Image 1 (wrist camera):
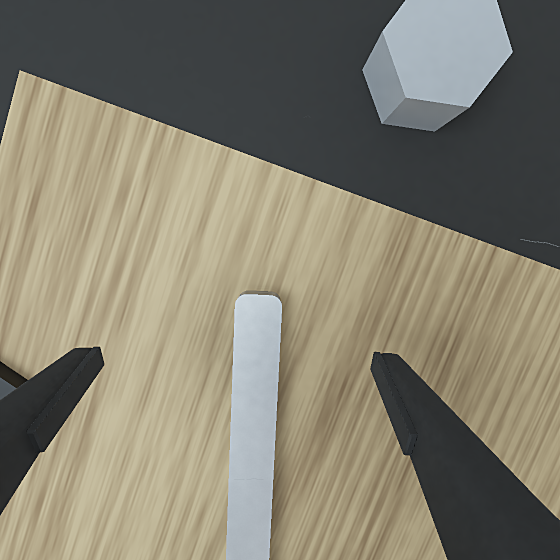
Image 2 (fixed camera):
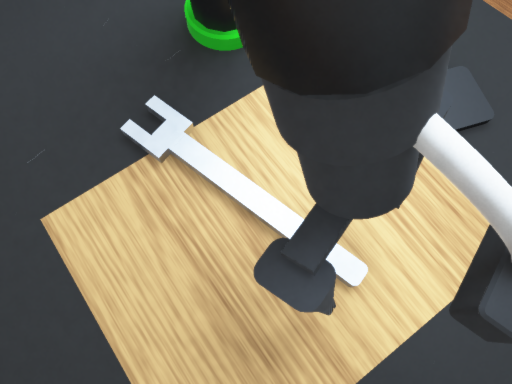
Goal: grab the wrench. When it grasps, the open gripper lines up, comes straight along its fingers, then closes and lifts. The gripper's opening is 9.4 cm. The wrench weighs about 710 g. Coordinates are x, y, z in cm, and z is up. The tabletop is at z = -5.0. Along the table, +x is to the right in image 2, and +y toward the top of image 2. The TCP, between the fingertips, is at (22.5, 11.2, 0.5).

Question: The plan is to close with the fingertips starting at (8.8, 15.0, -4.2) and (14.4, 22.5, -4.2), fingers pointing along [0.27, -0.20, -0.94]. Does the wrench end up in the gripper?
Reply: Yes.
